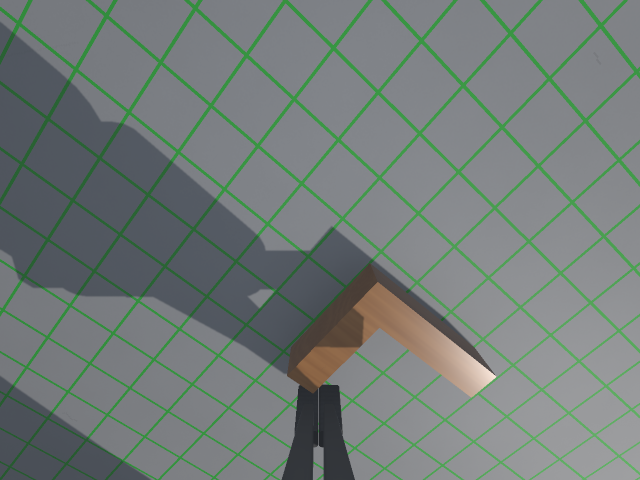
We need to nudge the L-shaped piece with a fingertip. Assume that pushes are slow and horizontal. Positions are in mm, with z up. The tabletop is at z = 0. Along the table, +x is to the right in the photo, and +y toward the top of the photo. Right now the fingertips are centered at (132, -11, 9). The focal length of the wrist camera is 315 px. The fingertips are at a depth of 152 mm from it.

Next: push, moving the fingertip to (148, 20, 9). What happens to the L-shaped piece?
It slides, and turns clockwise by about 15° (seen from above).

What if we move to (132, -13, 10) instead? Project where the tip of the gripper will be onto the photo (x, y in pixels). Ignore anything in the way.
(318, 395)

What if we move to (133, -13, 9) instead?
(319, 395)
